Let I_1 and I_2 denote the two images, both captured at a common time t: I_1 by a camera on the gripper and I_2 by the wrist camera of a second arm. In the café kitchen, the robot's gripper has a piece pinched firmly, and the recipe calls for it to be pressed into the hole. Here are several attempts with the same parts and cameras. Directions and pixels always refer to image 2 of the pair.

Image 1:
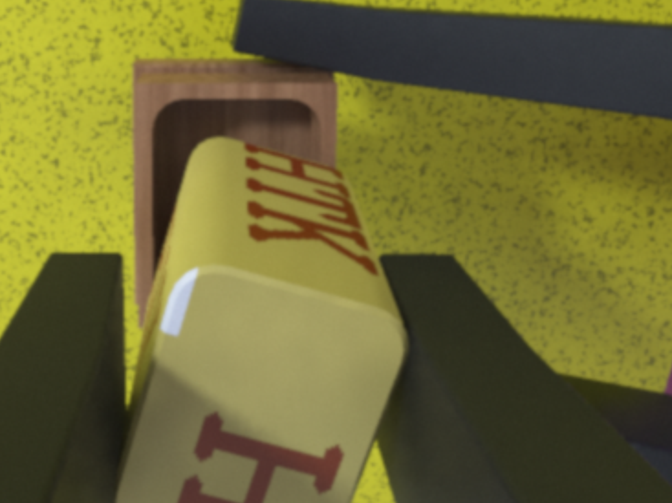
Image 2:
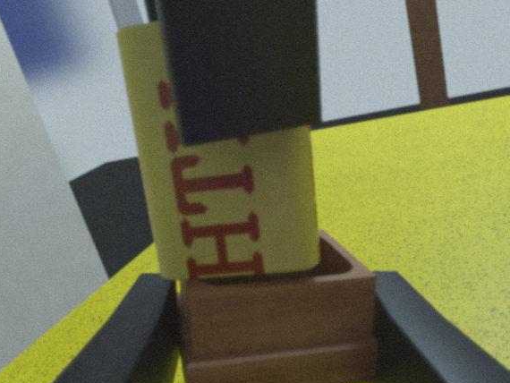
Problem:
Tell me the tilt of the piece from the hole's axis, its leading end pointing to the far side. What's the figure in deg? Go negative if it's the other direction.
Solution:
0

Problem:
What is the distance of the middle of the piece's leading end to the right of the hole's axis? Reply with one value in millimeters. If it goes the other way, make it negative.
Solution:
-5.3

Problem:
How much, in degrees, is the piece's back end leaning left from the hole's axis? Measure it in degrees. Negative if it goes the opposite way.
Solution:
6

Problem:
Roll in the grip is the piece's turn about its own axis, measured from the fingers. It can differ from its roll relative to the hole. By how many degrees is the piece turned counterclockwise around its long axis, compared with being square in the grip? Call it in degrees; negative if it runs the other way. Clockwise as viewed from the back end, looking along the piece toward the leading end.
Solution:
-16

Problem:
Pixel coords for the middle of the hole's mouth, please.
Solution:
(266, 256)

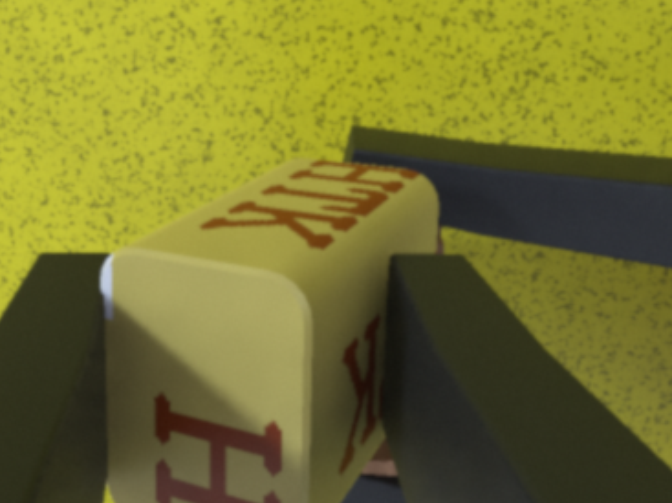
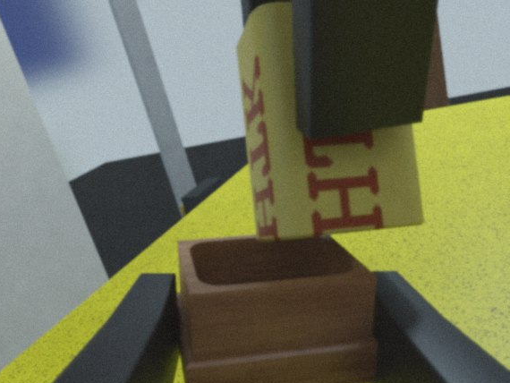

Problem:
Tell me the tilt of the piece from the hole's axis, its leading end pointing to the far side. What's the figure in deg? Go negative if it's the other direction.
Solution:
-20

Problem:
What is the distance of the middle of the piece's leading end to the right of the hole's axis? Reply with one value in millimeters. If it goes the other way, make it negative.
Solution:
14.4

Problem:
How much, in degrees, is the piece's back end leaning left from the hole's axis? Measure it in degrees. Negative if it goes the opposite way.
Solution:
8

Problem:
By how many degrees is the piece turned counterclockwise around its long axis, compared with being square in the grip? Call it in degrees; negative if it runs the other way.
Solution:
0

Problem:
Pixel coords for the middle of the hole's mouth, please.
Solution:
(266, 256)
